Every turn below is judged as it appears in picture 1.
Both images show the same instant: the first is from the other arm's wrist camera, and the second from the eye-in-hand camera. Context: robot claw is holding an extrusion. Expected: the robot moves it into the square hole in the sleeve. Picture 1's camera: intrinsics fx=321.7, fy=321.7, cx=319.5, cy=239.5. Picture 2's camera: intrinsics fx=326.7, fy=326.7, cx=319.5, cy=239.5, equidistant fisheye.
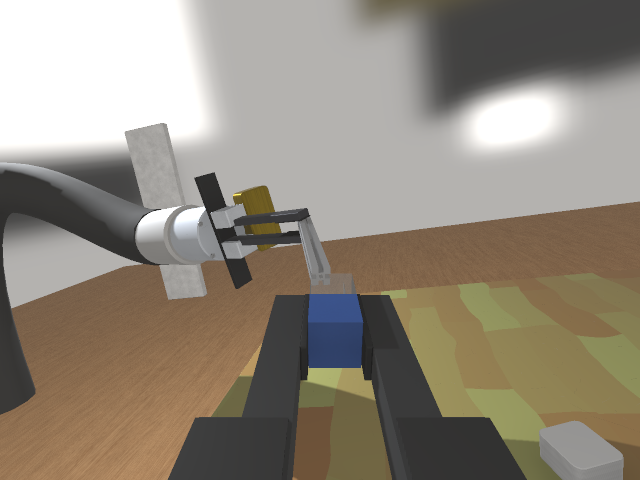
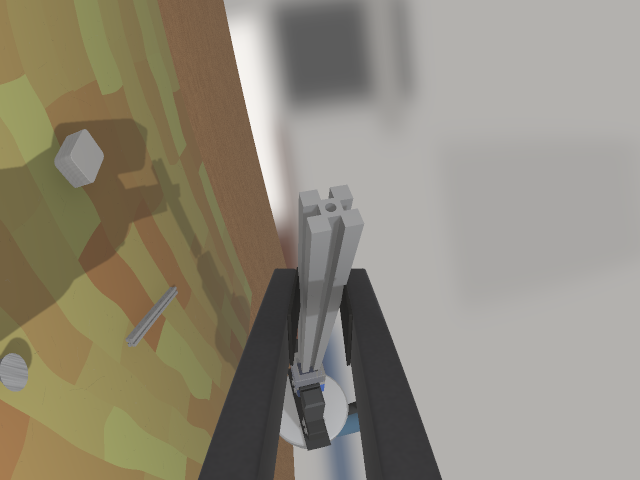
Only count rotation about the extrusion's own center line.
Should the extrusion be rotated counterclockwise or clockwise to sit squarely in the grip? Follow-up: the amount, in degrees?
Counterclockwise, 15°
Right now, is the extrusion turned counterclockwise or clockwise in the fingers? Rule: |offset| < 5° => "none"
Clockwise
